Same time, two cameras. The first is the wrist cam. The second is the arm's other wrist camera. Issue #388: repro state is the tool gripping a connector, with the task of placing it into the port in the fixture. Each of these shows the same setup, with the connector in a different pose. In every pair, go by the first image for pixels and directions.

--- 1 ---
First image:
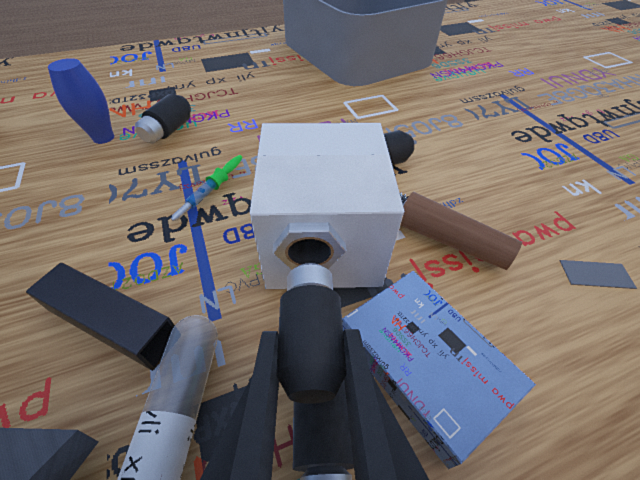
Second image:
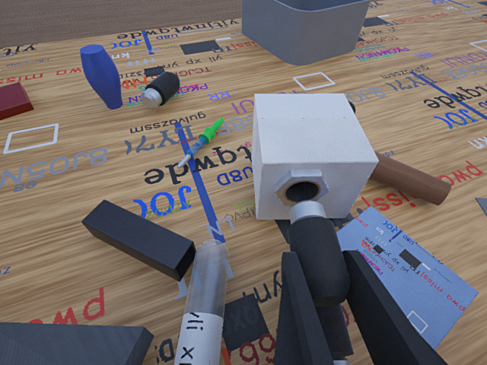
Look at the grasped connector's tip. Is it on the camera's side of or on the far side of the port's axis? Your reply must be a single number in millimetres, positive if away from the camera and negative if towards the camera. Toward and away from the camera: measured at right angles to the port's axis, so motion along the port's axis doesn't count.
0.0
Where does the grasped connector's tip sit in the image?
(309, 272)

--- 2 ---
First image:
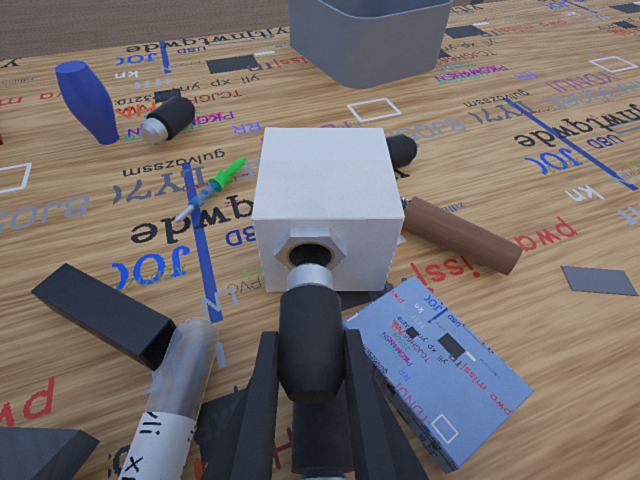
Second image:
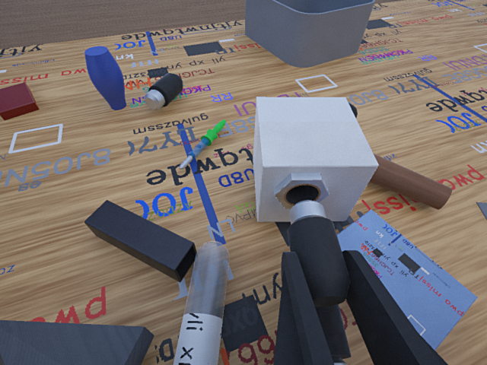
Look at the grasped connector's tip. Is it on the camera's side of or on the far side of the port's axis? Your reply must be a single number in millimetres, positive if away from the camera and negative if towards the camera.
-2.2
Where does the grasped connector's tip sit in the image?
(309, 272)

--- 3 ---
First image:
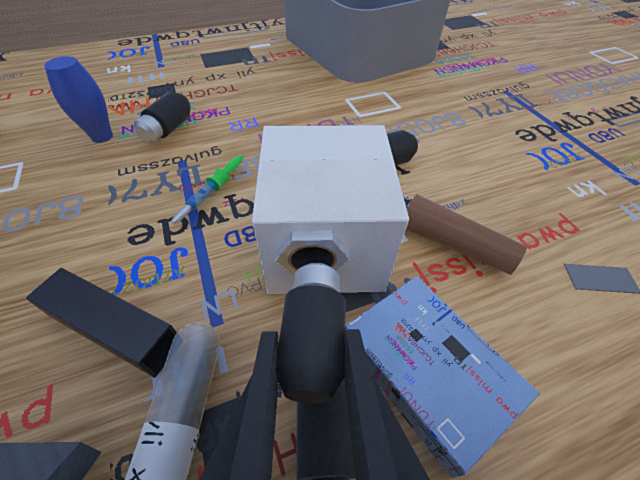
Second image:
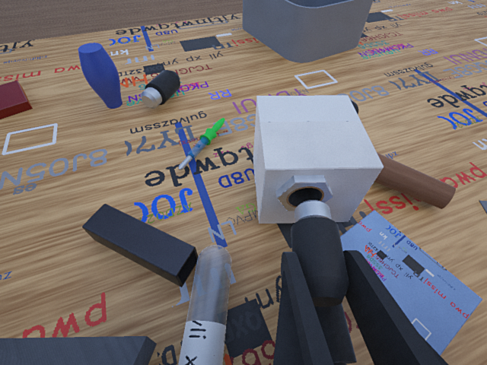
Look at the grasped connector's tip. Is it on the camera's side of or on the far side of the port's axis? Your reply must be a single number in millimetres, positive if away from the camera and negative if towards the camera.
-1.2
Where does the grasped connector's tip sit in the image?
(317, 271)

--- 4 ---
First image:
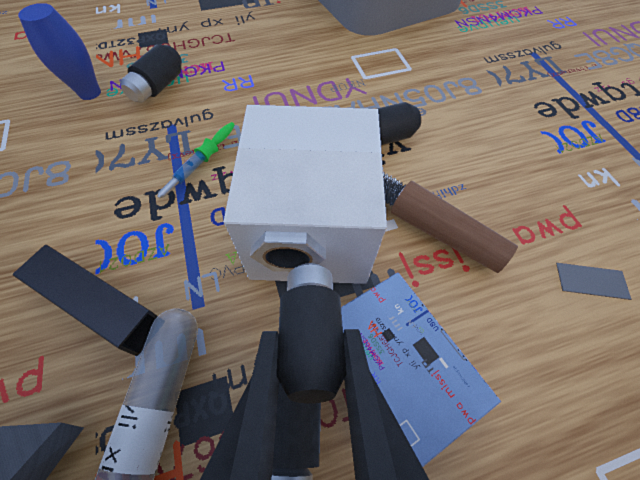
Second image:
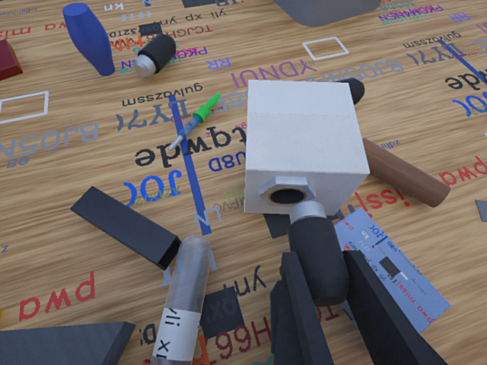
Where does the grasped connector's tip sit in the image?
(309, 272)

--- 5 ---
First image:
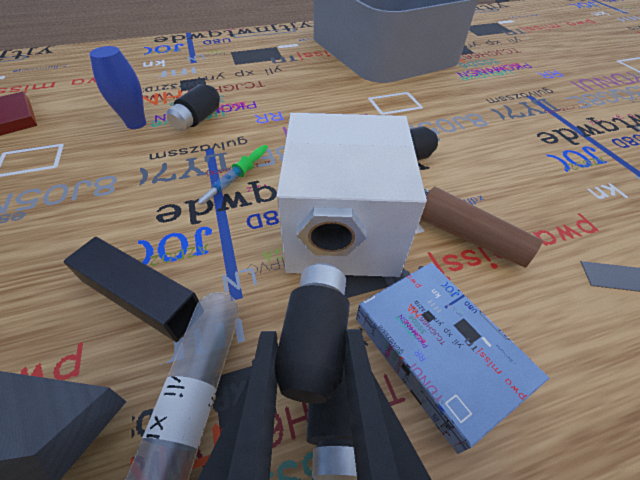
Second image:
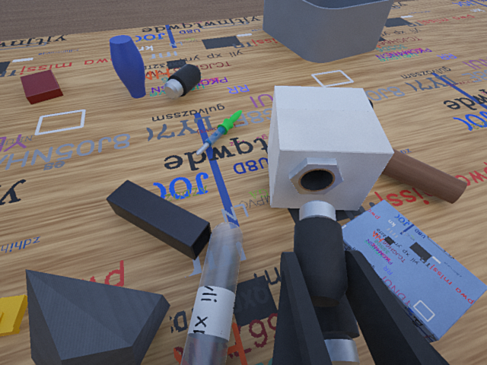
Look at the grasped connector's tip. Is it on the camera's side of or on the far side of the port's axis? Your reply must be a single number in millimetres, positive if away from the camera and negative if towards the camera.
-0.1
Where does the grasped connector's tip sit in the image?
(324, 272)

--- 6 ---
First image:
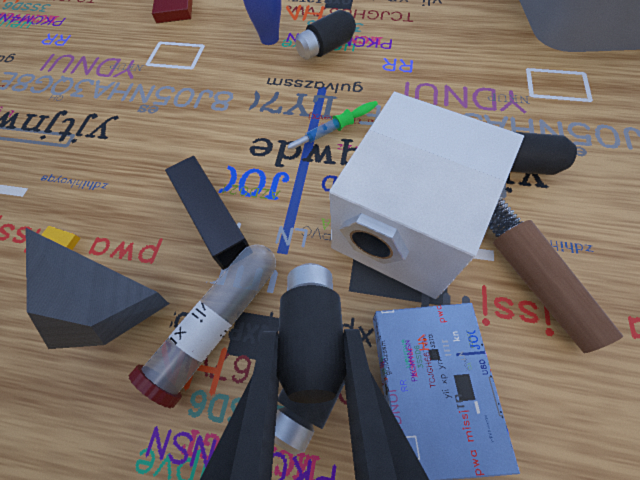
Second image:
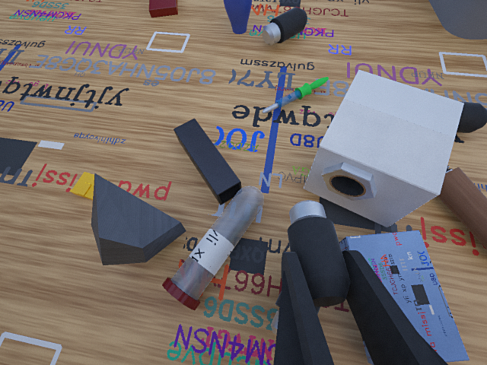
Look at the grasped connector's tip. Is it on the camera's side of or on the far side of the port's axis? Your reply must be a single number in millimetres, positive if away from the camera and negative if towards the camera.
-2.5
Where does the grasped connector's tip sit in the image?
(309, 272)
